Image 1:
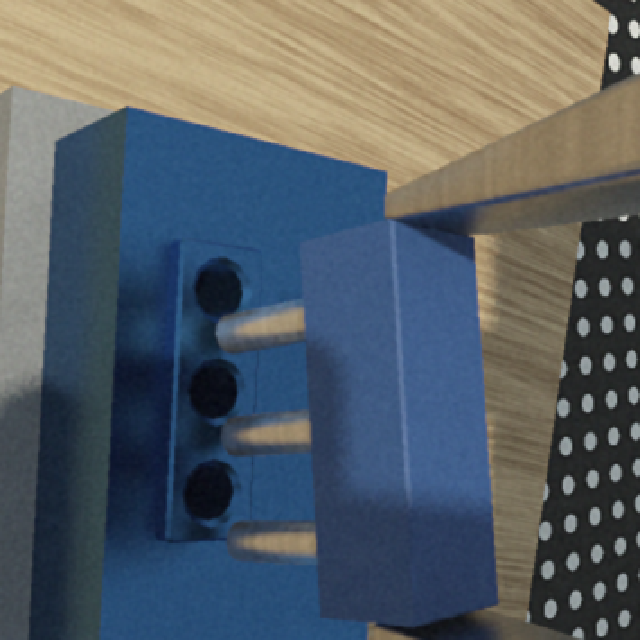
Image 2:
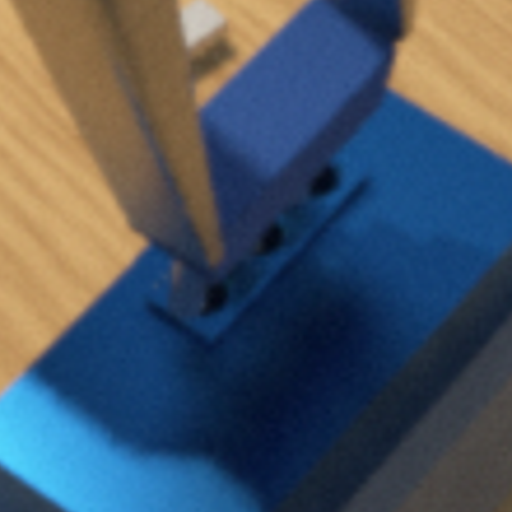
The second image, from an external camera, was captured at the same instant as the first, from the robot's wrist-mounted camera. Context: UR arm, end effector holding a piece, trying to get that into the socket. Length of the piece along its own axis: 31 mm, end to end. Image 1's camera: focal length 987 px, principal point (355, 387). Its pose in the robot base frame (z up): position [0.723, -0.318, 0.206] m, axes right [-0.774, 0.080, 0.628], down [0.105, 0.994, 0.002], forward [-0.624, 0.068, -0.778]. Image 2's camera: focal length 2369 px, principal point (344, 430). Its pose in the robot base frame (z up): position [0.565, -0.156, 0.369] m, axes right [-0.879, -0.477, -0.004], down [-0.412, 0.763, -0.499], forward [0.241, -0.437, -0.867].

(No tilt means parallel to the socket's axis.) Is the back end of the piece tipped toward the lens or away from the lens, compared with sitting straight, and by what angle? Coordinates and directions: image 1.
Away from the lens, 8°
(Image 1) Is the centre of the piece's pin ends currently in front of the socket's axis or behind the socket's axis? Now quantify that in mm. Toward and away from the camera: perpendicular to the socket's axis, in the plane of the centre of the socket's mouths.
Behind, 0.9 mm
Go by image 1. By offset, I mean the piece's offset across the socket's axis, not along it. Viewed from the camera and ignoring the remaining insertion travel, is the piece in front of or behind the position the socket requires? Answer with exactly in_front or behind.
behind
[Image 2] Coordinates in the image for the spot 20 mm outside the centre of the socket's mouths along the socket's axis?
(254, 142)
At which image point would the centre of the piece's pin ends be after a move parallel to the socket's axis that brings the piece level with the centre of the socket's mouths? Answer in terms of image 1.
(221, 435)
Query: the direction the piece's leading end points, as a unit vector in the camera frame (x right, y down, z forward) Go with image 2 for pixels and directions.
[-0.17, 0.49, 0.86]
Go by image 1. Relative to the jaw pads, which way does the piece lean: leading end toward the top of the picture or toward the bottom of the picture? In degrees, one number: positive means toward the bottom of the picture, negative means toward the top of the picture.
7
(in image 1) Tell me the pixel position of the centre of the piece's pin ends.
(236, 436)
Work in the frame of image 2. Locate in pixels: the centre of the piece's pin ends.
(239, 246)
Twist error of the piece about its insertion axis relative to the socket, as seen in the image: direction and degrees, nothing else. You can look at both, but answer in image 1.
counterclockwise 3°
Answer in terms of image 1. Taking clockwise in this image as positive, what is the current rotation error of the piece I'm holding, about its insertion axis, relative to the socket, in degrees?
-3°
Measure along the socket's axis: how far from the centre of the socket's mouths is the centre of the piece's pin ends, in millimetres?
3.4 mm
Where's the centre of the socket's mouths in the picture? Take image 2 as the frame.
(259, 231)
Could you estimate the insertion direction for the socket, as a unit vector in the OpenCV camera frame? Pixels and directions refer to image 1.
[-0.63, 0.00, 0.78]
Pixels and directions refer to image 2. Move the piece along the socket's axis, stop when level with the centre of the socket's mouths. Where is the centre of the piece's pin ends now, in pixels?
(240, 260)
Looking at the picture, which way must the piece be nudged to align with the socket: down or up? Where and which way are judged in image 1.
Up
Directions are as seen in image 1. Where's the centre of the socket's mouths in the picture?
(217, 391)
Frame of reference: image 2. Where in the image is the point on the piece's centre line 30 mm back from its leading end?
(271, 110)
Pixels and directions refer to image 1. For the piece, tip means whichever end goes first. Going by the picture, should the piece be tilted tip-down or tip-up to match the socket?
tip-up
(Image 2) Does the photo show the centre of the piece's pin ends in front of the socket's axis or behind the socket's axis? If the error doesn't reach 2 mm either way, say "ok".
In front
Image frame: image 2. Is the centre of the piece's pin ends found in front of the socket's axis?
Yes
